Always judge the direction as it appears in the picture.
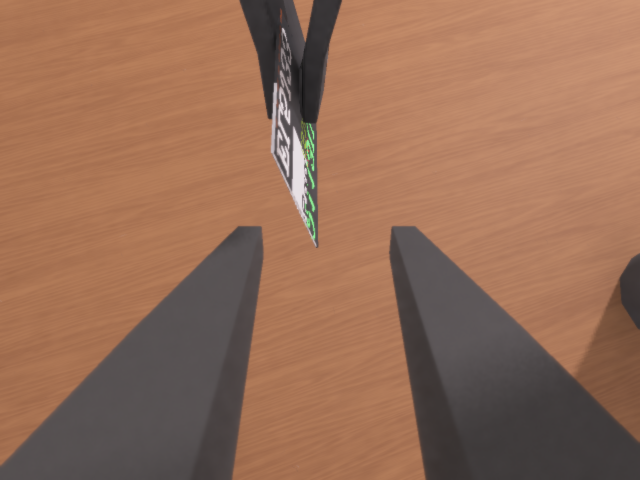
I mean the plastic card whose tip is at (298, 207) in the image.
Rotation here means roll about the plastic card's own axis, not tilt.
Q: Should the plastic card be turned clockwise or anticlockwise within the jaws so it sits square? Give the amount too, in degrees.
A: 12° clockwise
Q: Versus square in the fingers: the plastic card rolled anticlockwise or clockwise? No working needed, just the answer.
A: Anticlockwise
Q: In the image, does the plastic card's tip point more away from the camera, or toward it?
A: Toward
